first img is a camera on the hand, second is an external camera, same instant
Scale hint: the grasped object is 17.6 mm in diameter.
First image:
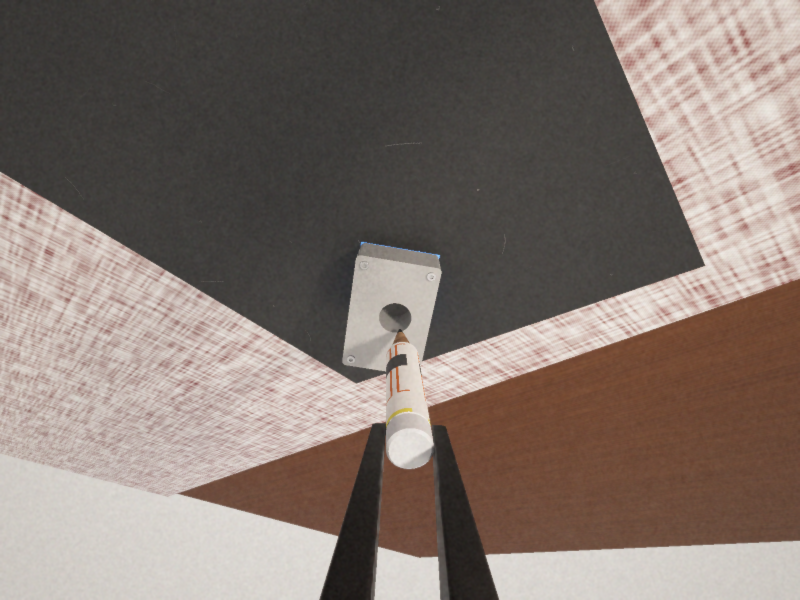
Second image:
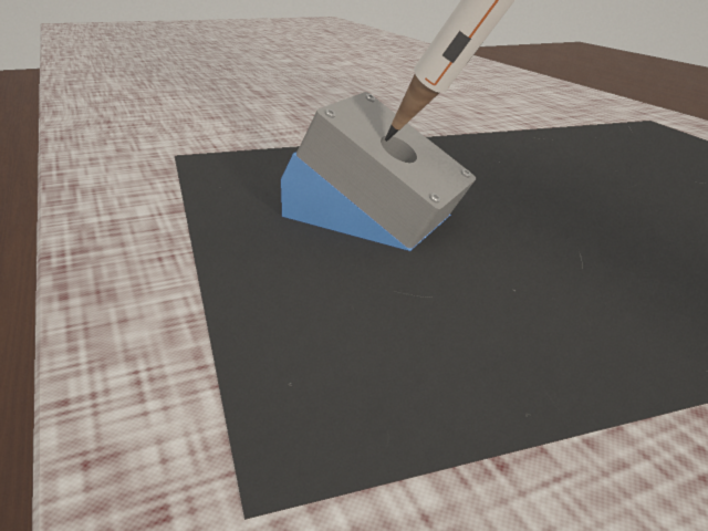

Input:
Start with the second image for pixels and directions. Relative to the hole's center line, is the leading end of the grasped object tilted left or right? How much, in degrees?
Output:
Left, 5°
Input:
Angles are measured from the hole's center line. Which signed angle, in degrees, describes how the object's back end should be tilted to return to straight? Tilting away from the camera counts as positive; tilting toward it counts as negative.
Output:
+4°
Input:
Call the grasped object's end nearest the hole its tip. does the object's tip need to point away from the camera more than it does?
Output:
no
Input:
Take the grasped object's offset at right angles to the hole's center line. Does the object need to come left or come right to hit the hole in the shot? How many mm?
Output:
Right, 7.7 mm
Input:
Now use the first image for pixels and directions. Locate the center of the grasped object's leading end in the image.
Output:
(399, 330)
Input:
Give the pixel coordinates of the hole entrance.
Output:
(395, 318)
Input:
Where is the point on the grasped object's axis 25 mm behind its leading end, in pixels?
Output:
(401, 346)
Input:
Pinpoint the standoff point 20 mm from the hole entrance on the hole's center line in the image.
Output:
(394, 333)
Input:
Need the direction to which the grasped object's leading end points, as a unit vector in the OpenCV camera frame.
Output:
[-0.03, -0.31, 0.95]
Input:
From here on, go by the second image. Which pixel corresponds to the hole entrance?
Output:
(399, 149)
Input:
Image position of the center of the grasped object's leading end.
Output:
(386, 140)
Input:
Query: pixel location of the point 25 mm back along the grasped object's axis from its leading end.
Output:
(414, 101)
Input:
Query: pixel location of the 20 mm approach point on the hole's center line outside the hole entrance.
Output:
(419, 116)
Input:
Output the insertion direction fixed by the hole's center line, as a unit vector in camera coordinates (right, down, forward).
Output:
[-0.43, 0.66, 0.62]
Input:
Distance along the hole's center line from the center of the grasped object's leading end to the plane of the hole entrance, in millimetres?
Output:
1.6 mm
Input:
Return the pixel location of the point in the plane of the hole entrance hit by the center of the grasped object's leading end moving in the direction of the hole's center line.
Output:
(384, 142)
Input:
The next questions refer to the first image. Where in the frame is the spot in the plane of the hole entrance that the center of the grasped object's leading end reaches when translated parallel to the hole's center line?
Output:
(400, 328)
